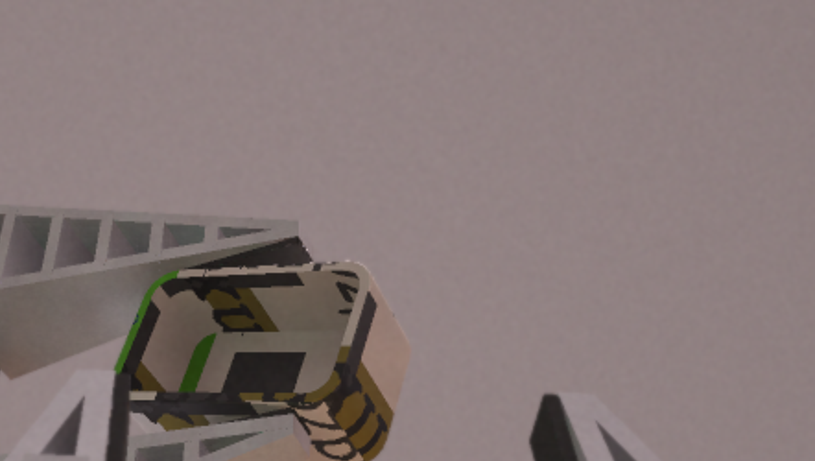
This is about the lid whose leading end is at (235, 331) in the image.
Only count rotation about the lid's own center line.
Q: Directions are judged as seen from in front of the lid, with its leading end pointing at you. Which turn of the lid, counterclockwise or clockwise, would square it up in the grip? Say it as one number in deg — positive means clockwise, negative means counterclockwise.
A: -16
